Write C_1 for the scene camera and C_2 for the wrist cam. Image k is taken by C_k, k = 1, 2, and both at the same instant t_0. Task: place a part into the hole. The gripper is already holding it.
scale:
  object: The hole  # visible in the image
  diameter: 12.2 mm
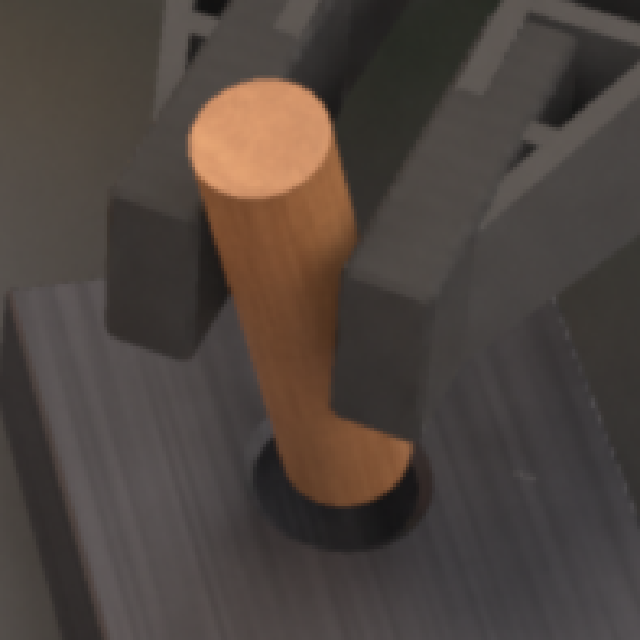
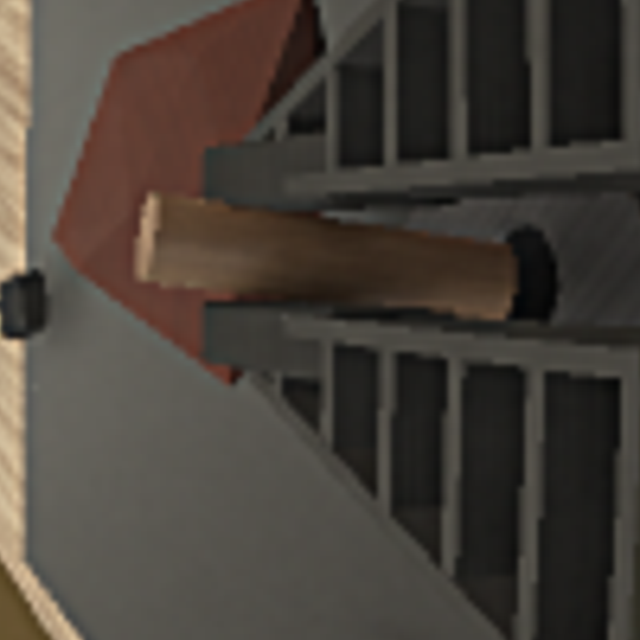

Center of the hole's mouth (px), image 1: (337, 474)
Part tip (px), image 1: (346, 449)
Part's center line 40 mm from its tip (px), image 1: (261, 143)
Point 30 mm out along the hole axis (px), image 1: (391, 211)
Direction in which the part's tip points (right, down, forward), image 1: [0.27, 0.54, 0.80]
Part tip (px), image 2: (498, 284)
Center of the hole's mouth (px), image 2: (520, 279)
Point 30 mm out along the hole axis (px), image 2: (289, 301)
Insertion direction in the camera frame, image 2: [0.93, -0.05, 0.37]
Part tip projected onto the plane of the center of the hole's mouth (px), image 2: (520, 281)
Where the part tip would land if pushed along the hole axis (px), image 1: (341, 476)
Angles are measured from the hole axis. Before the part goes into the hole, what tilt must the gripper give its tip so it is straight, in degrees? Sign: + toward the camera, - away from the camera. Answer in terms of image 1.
+9.6°
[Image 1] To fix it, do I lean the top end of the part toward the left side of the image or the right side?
Right side
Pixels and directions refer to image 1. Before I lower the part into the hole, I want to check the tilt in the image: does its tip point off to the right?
Yes
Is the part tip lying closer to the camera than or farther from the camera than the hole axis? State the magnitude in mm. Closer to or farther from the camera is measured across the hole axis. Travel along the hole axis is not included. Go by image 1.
Closer, 0.1 mm
